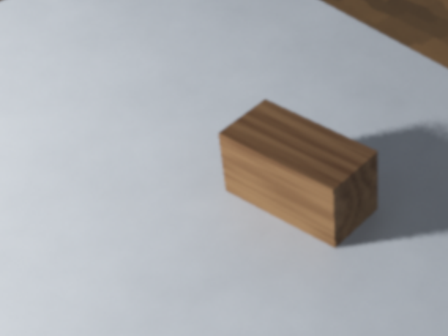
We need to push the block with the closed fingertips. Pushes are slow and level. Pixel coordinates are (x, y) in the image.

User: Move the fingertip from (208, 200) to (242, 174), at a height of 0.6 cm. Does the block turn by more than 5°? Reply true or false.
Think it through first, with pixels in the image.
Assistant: In the image, it goes mostly right.
The center of mass is at (299, 171). Projected to the push's height, it's at (300, 193).
The push's line passes above the center of mass.
Pushing right, above the center of mass, turns it clockwise.
Answer: true
